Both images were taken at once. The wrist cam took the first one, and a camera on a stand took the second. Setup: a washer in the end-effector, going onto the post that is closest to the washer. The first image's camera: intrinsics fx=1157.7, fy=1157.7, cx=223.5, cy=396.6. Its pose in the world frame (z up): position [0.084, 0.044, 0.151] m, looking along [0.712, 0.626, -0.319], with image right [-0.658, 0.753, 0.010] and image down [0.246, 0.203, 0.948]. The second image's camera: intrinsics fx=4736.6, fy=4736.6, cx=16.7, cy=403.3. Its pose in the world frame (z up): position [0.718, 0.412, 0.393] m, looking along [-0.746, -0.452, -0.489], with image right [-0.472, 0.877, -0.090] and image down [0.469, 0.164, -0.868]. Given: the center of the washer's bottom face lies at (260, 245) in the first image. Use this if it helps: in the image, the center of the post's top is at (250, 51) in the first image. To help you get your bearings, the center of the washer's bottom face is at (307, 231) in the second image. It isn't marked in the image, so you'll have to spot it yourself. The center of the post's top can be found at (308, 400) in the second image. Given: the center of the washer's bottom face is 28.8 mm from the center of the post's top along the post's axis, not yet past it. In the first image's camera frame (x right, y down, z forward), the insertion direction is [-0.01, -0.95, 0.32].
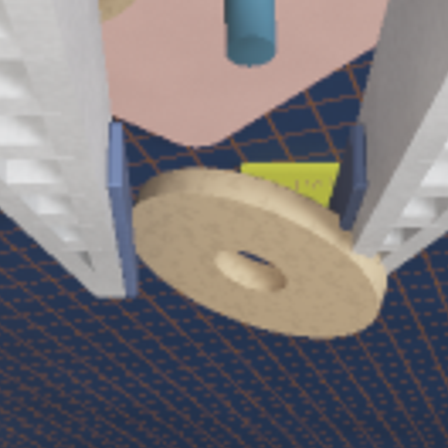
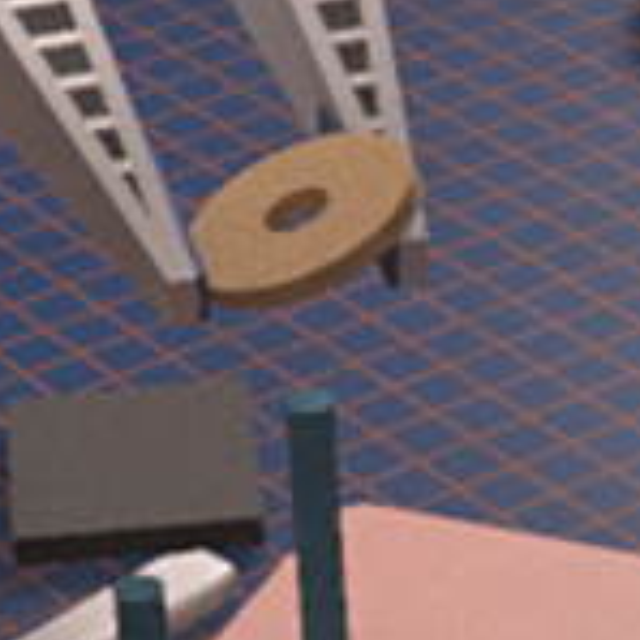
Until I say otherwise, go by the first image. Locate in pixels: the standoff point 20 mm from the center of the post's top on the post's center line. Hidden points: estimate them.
(253, 178)
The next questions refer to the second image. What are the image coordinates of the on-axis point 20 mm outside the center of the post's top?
(300, 279)
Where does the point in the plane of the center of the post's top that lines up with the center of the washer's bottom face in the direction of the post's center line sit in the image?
(319, 407)
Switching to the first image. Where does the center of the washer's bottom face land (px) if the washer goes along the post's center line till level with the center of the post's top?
(256, 62)
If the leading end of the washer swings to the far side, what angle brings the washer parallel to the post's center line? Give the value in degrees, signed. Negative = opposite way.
-2
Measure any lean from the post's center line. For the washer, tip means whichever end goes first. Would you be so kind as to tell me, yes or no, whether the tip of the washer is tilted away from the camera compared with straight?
Yes
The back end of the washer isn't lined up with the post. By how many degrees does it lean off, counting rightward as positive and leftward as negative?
-20°
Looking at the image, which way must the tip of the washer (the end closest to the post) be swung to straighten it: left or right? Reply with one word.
left
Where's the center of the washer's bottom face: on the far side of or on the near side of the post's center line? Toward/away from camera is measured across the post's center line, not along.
Far side
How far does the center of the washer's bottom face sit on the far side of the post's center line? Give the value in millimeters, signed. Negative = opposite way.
2.6
